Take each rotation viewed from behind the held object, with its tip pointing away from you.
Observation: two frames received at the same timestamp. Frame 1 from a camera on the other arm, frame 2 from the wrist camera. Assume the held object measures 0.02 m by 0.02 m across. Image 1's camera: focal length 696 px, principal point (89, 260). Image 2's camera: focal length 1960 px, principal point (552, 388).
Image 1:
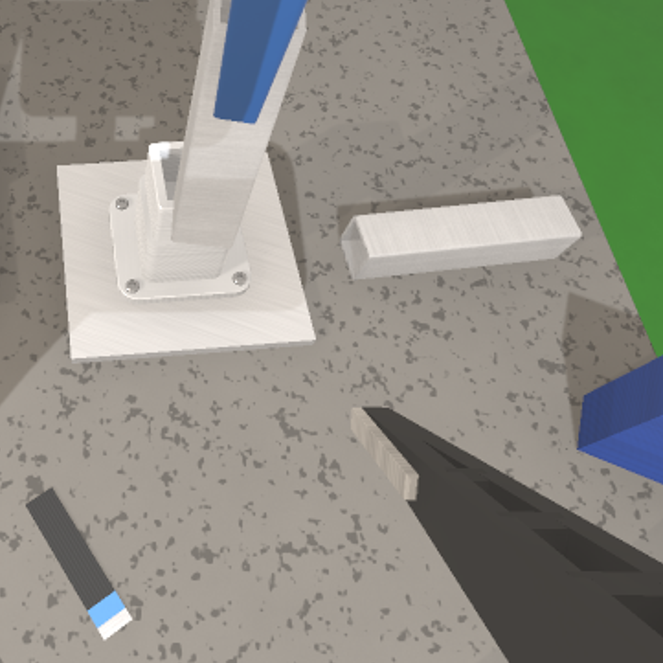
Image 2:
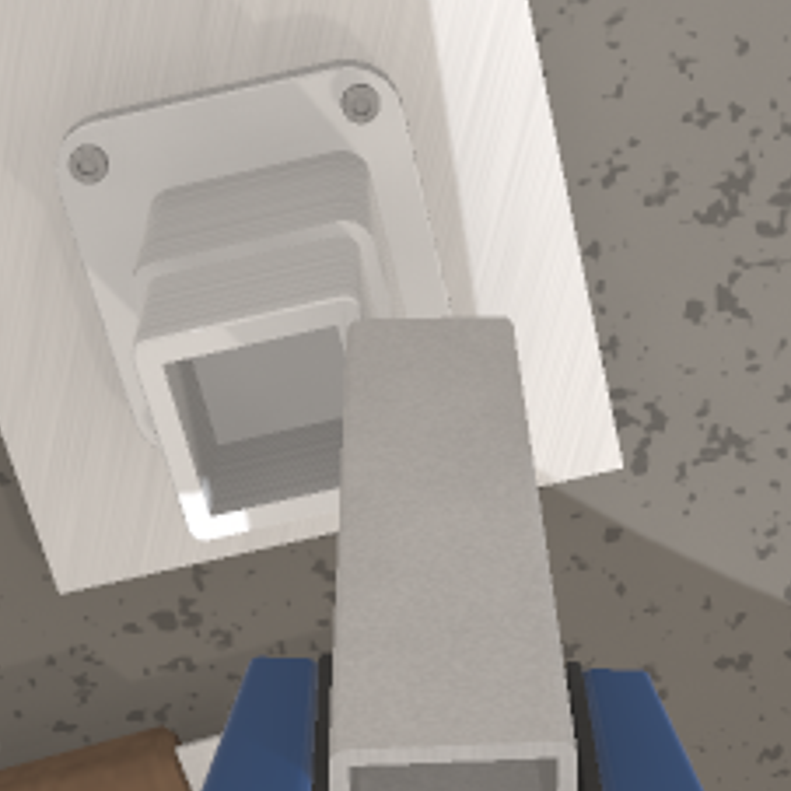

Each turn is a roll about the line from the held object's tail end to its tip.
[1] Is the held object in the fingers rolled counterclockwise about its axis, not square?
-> yes
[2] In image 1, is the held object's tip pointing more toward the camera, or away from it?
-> away
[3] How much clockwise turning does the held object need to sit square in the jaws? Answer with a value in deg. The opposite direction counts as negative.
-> 5.0
